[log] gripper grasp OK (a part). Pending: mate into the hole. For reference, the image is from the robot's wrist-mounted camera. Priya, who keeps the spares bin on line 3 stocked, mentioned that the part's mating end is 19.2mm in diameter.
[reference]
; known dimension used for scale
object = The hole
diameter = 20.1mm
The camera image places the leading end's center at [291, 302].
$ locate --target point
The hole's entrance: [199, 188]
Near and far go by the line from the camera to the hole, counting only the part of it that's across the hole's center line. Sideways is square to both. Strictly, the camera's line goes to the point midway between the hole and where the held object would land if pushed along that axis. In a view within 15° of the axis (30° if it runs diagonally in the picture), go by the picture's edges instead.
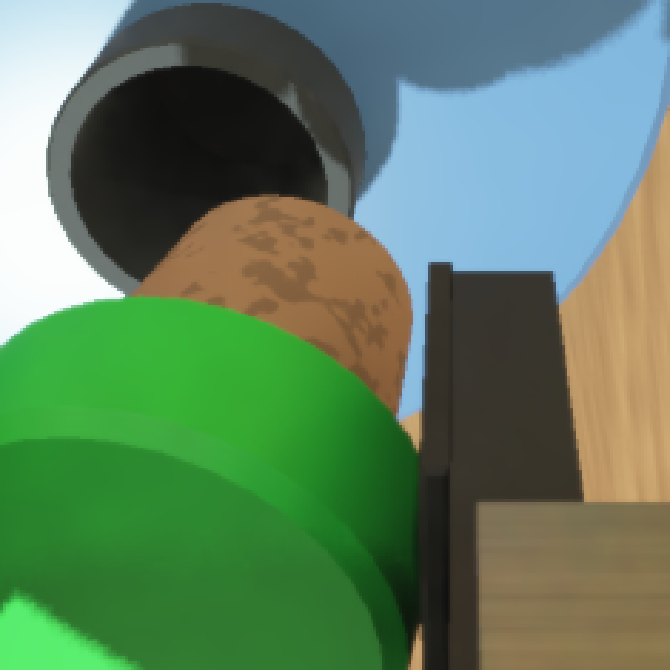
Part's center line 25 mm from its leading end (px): [160, 579]
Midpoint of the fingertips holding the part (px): [190, 446]
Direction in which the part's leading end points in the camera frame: [0.17, -0.55, 0.82]
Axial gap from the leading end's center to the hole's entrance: 18 mm
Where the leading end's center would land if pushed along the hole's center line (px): [325, 187]

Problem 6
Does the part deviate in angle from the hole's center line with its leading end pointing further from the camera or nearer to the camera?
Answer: Nearer

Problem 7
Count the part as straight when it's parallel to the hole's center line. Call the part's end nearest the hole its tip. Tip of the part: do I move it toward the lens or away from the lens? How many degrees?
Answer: Away from the lens, 9°

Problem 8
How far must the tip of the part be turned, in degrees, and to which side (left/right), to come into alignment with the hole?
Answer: 5 degrees, left

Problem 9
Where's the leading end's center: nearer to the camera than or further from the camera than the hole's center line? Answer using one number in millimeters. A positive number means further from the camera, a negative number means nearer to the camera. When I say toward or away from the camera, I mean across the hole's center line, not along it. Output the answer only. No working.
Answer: -4

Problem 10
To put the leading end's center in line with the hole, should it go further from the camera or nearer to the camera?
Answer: Further
